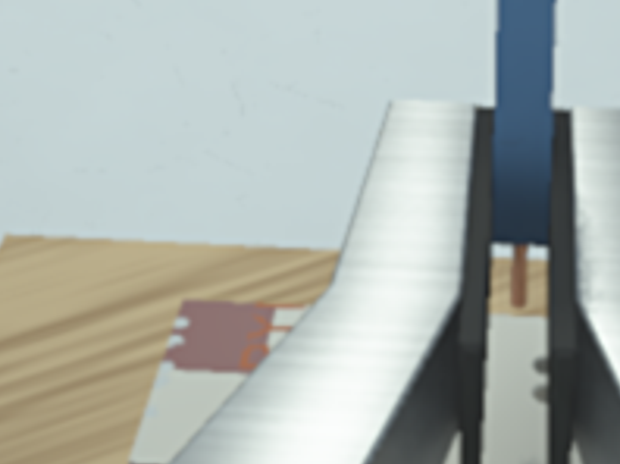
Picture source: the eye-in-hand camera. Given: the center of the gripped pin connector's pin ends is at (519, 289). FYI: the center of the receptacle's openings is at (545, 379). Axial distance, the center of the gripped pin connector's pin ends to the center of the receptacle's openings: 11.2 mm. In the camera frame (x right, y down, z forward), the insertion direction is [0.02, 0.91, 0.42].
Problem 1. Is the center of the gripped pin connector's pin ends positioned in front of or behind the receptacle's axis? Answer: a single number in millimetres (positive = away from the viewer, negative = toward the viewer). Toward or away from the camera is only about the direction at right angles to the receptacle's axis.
-1
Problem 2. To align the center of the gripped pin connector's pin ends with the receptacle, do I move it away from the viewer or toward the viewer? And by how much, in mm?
Away, 1 mm
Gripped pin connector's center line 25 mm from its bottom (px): (525, 36)
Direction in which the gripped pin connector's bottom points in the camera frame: [0.02, 0.91, 0.42]
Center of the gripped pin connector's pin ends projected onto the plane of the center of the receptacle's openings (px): (516, 389)
